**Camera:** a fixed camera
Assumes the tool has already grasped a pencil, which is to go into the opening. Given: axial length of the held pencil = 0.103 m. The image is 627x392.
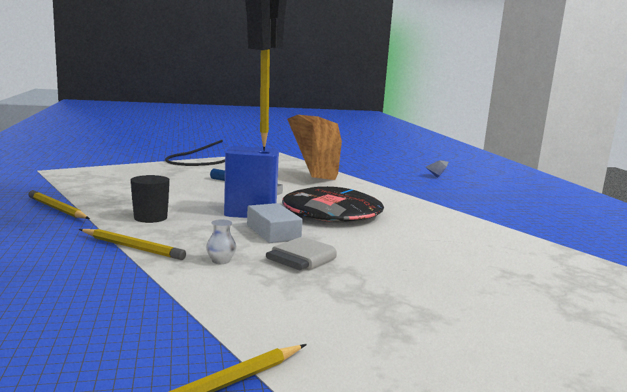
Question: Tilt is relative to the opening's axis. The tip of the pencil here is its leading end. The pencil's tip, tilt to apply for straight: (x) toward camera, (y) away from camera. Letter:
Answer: x
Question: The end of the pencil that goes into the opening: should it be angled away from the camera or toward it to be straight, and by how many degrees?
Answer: Toward the camera, 7.1°
